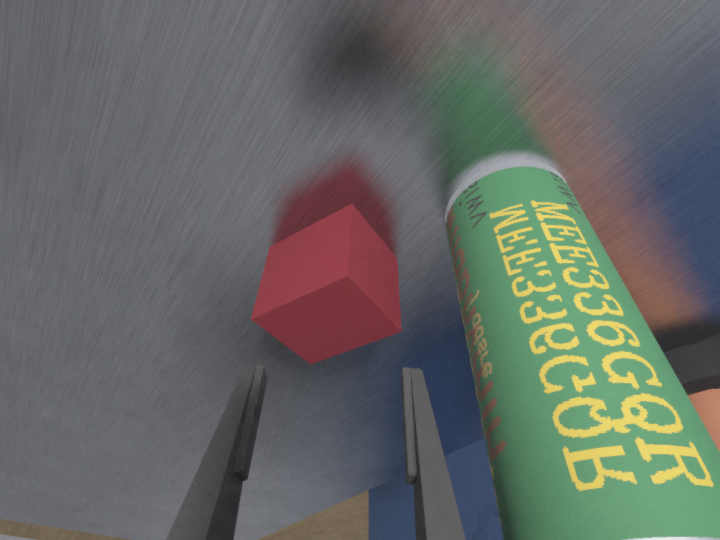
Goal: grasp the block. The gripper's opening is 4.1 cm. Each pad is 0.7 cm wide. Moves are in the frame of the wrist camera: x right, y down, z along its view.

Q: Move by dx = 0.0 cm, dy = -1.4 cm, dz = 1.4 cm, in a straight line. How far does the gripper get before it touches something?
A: All the way

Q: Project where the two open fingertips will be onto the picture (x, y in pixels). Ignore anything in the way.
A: (276, 319) and (398, 320)

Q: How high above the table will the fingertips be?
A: 6.2 cm

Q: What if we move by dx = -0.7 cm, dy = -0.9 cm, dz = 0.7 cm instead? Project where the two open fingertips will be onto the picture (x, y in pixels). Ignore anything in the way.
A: (249, 337) and (377, 339)

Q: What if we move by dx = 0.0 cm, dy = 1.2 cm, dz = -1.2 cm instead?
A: (256, 424) and (405, 428)

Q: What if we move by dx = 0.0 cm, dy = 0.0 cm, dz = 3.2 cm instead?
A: (284, 350) and (393, 352)

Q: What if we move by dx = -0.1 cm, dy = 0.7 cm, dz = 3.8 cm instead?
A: (285, 364) and (390, 366)
